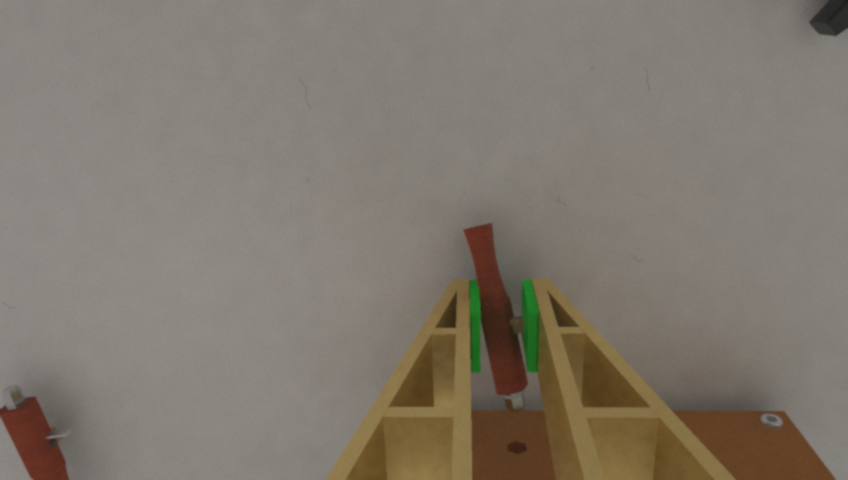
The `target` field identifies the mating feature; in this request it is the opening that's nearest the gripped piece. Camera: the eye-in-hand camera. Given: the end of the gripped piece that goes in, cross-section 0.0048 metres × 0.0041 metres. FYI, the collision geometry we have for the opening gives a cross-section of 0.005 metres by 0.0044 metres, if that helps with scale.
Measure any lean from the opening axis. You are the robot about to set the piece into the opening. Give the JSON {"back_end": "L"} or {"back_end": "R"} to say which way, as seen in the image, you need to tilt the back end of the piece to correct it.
{"back_end": "R"}

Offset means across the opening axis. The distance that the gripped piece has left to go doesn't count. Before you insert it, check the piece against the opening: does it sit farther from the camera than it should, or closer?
Farther

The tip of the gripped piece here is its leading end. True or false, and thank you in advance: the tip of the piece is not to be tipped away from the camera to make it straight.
False

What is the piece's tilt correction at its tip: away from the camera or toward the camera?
The tip needs 16.7° away from the camera.

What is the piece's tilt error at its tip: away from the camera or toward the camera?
The tip is off by 16.7° toward the camera.
